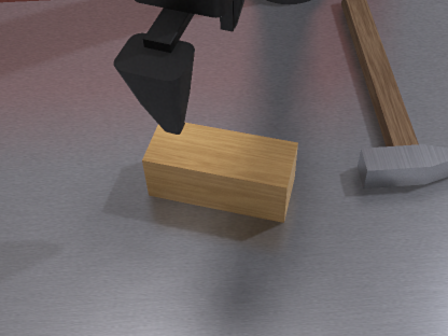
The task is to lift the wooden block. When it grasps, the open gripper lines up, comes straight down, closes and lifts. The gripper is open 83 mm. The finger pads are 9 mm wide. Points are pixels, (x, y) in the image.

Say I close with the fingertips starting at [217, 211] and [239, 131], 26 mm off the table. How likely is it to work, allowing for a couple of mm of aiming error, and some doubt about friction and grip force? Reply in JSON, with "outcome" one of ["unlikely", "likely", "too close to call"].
{"outcome": "likely"}
